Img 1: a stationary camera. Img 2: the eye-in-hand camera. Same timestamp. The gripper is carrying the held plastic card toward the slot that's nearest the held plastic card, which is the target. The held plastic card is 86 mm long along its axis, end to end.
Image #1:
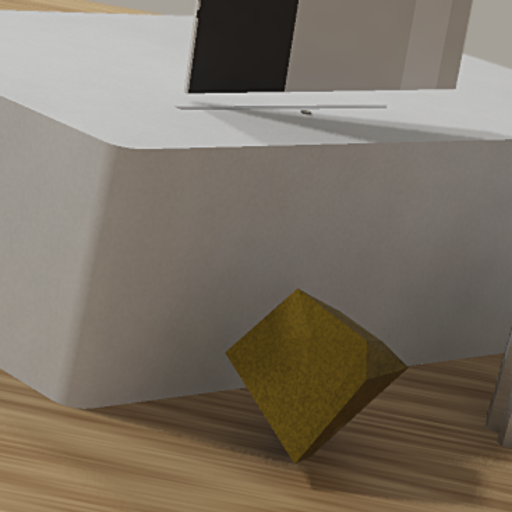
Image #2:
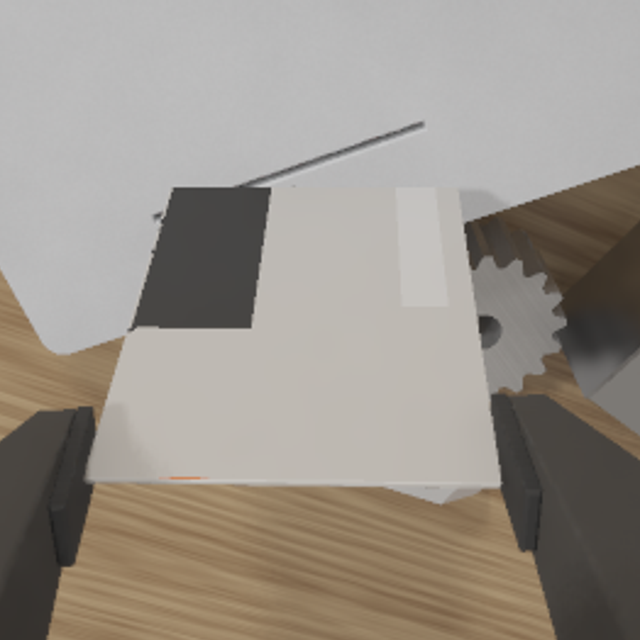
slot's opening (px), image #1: [290, 107]
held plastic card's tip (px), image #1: [322, 91]
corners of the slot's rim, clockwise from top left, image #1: [181, 107], [383, 105], [389, 107], [187, 109]
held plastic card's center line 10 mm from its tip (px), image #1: [331, 36]
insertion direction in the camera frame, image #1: [-0.16, 0.93, 0.33]
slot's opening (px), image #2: [287, 173]
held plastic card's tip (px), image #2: [313, 188]
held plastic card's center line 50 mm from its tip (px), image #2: [302, 332]
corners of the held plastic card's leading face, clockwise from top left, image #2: [178, 186], [450, 186], [449, 191], [178, 190]
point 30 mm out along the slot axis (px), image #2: [295, 244]
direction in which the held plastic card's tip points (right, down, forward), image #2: [0.04, -0.61, 0.79]
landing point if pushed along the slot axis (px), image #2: [312, 180]
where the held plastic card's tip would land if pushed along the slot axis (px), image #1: [317, 111]
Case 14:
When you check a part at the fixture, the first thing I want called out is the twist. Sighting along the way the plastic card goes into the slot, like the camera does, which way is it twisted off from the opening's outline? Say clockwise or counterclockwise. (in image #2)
clockwise
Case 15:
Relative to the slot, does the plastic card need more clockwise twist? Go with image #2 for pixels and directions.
No.
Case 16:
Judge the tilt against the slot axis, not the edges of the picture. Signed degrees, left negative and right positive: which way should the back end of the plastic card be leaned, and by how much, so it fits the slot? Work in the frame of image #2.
+5.8°
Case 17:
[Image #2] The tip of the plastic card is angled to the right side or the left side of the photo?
It is angled to the right side.
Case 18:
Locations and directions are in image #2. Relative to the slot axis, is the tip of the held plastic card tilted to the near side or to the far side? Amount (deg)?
near side, 1.3 deg
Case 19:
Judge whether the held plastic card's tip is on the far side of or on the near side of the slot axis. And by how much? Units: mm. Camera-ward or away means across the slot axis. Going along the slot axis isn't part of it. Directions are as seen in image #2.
far side, 2.2 mm
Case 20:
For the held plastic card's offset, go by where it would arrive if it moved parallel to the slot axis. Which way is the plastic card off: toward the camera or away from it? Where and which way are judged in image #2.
Away from the camera, 2.2 mm.
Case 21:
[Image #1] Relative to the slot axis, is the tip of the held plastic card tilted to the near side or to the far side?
far side
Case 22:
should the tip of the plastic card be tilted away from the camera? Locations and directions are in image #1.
no
